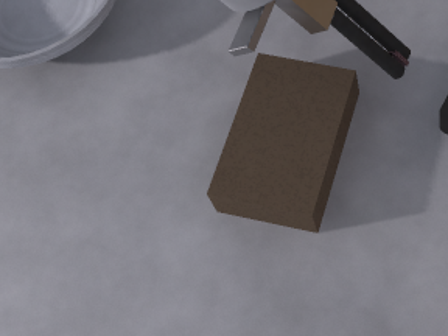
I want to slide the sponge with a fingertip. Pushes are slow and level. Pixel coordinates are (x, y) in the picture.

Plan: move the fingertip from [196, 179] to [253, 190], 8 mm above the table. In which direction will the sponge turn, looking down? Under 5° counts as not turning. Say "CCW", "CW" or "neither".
CCW

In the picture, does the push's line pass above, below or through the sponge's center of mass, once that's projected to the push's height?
Below it

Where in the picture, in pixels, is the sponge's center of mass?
[287, 140]
